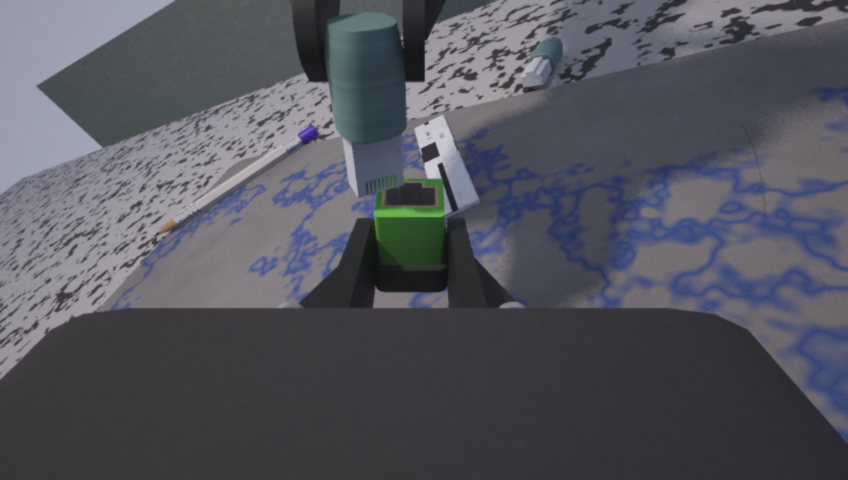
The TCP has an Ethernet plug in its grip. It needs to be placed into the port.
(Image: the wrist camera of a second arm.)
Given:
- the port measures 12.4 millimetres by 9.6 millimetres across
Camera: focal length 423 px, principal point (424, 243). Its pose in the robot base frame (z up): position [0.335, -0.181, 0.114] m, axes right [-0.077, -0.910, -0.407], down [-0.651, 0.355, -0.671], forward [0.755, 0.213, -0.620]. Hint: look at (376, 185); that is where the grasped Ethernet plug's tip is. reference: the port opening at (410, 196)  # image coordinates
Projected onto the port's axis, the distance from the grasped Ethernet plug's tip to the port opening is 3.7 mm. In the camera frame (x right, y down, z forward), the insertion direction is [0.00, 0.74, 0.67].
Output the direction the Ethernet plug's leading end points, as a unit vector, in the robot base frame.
[0.03, 0.41, -0.91]

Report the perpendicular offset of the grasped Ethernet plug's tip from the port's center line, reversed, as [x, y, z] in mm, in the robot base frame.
[-0.1, -7.3, -3.3]

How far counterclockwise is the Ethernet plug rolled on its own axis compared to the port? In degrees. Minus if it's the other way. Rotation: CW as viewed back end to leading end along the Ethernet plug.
+27

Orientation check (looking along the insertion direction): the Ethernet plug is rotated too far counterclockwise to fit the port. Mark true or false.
True

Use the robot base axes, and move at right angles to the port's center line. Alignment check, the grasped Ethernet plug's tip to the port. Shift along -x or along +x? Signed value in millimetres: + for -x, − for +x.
+0.1

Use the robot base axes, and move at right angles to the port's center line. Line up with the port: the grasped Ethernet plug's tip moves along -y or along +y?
-y

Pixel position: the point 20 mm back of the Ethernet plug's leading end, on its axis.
(369, 105)

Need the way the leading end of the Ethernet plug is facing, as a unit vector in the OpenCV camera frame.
[0.00, 0.74, 0.67]

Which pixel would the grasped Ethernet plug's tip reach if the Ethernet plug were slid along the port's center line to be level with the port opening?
(377, 197)
